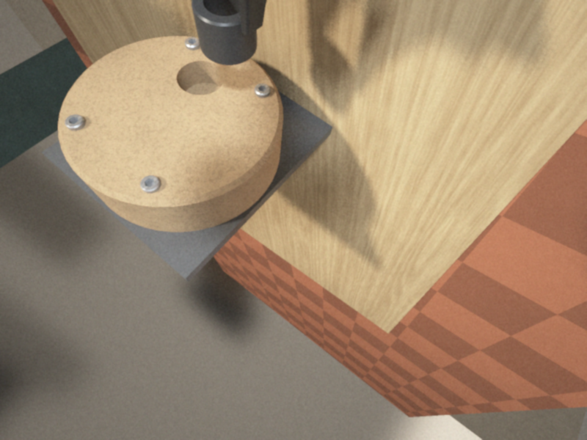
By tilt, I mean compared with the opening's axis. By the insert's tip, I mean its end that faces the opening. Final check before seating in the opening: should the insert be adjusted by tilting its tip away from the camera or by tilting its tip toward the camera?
It should be adjusted by tilting its tip 3° toward the camera.
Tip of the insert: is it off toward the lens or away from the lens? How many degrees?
Away from the lens, 3°
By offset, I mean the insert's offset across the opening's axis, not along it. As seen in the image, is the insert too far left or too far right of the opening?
Too far right
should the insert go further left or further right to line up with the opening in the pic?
further left
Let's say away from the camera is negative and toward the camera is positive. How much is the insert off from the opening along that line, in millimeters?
+15 mm
